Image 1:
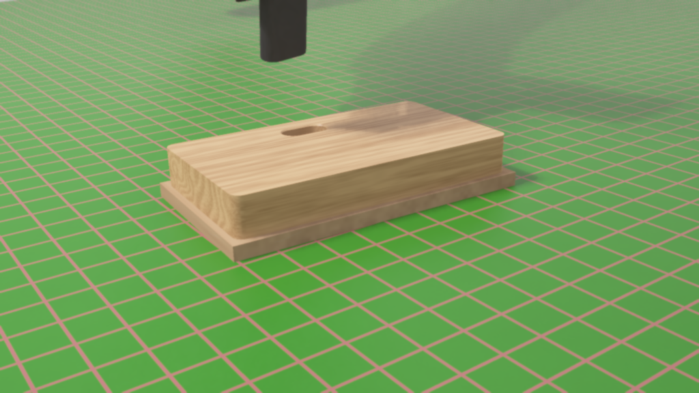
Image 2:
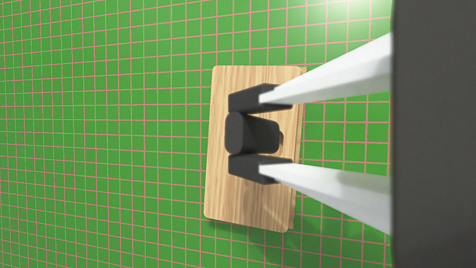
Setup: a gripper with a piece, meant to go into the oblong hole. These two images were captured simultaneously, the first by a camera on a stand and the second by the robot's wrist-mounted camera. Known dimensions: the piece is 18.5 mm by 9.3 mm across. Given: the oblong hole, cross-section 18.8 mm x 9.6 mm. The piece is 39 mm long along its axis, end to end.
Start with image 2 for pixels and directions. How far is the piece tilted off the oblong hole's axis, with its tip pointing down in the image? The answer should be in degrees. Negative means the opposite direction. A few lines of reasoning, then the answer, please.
Tip at (271, 137)
30 mm back along its center line: (244, 133)
If it were straight, that would be at (260, 140)
The difference has a component of 6.4 px up in the image
At about 2.2 px/mm, that's 6.4 / 2.2 = 2.9 mm
Its tail end leans asin(2.9 / 30) = 6° that way, so its tip points down in the image
=> 6

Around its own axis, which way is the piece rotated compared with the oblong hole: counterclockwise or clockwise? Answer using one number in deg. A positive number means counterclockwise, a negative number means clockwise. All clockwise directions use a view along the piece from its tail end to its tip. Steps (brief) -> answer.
Across its tip, its midline runs from (271, 153) to (271, 120)
Matched to the oblong hole, that would run from (270, 153) to (273, 120)
So it's rolled about 5° counterclockwise
=> 5

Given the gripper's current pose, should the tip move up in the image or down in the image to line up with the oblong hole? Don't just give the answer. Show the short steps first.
Tip at (271, 137), oblong hole at (275, 144)
Gap along the axis ≈ 30.1 mm
Pushed straight in, it lands at (279, 134)
Its miss has a component of 9.4 px up in the image
Scale that way ≈ 1.48 px/mm
Offset = 9.4 / 1.48 = 6.4 mm
=> down

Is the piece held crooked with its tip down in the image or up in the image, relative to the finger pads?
down

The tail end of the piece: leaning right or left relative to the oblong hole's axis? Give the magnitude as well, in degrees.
left, 15 degrees

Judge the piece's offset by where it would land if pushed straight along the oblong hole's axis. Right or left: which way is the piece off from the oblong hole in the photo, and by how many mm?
Right, 2.4 mm
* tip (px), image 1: (283, 53)
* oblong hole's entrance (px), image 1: (304, 129)
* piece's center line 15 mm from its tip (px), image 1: (283, 15)
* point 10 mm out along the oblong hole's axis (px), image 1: (303, 104)
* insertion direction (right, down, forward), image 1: [0.02, 0.93, 0.37]
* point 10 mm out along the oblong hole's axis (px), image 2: (273, 145)
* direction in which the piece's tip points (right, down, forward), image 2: [0.53, 0.06, 0.85]
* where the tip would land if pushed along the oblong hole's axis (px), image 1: (287, 131)

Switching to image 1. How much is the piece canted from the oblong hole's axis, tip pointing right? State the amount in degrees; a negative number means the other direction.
-3

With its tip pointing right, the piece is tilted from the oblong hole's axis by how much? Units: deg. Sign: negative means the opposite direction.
-3
